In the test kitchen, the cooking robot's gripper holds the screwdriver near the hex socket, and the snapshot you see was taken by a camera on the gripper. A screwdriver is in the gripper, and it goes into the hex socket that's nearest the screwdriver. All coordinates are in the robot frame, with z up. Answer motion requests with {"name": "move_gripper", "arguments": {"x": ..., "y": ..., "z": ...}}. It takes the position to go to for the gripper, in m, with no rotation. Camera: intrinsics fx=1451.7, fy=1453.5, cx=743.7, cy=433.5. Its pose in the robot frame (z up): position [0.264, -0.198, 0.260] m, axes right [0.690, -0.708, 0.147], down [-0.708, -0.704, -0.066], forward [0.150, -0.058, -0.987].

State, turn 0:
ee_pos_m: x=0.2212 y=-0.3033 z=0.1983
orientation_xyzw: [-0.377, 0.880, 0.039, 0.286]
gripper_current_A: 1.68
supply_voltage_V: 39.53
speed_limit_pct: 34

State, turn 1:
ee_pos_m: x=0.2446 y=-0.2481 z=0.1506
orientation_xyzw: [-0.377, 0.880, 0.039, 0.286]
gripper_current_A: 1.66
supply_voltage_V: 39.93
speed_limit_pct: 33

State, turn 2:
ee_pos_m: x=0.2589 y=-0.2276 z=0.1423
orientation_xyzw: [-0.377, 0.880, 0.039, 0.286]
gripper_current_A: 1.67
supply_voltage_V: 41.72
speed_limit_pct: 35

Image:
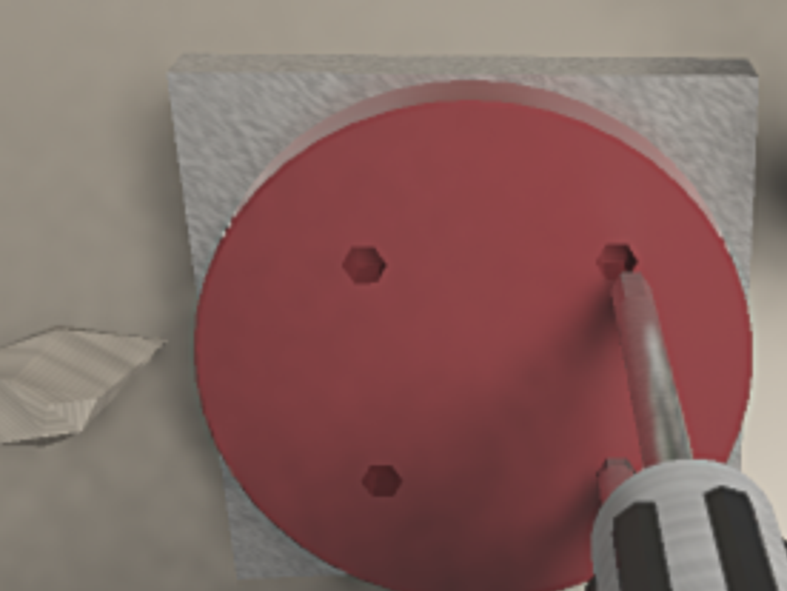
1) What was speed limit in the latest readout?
35%
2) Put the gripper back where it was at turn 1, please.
{"name": "move_gripper", "arguments": {"x": 0.2446, "y": -0.2481, "z": 0.1506}}
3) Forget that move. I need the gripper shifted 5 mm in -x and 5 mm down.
{"name": "move_gripper", "arguments": {"x": 0.2539, "y": -0.2276, "z": 0.1373}}
